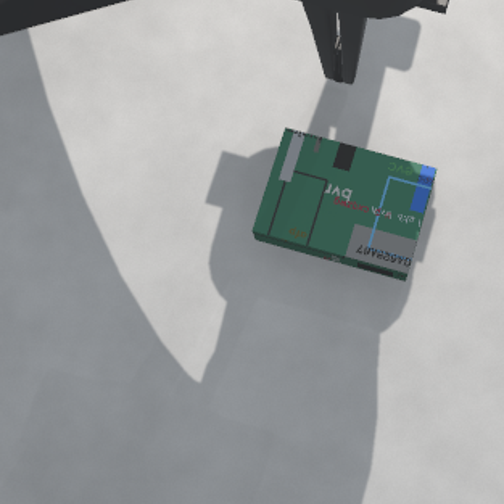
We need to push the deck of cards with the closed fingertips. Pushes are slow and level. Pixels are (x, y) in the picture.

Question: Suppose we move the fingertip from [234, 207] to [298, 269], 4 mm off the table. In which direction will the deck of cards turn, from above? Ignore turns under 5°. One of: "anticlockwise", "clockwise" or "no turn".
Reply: anticlockwise
